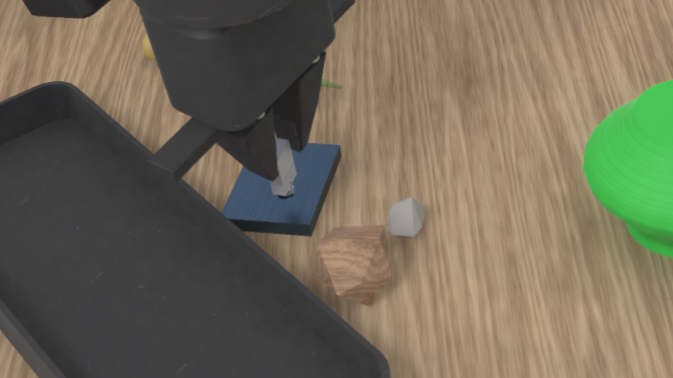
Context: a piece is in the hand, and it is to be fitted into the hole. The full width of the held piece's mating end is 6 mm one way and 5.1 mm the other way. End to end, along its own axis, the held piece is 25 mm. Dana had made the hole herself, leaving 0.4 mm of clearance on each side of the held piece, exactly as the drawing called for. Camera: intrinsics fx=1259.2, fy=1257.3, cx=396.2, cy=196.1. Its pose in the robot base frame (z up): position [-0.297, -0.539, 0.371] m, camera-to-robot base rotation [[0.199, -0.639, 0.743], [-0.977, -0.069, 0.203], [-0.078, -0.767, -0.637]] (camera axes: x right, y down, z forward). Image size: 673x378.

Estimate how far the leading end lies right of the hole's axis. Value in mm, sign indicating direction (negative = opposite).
1.2
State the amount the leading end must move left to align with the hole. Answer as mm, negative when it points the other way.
1.2
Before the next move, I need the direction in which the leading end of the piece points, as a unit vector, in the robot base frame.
[0.16, 0.00, -0.99]
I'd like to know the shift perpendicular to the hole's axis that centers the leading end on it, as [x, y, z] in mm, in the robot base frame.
[5.6, 3.5, 0.0]
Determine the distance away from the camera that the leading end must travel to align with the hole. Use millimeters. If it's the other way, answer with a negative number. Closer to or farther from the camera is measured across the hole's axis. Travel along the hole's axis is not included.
6.5
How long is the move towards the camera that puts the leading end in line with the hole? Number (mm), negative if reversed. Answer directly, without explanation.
-6.5
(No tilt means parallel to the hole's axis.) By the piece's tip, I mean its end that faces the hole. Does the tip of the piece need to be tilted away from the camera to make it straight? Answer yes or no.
no
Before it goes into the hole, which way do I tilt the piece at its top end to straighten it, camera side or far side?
Far side
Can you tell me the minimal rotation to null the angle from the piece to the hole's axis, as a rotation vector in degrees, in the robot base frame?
[0, 9, 0]
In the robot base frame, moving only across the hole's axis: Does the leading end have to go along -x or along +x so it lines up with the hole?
+x
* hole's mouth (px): (284, 194)
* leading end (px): (287, 191)
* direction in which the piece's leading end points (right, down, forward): [0.11, 0.66, 0.75]
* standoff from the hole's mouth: 6.5 mm
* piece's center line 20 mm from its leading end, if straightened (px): (280, 154)
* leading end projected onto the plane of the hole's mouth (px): (289, 203)
